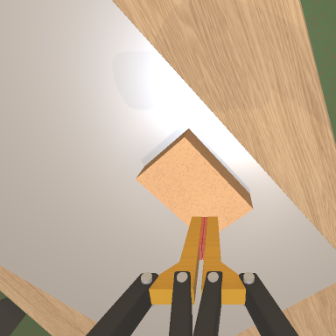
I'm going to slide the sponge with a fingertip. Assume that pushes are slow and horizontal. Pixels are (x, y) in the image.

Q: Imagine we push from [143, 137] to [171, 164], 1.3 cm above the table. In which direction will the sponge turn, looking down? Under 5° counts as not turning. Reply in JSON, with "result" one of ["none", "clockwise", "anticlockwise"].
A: {"result": "none"}
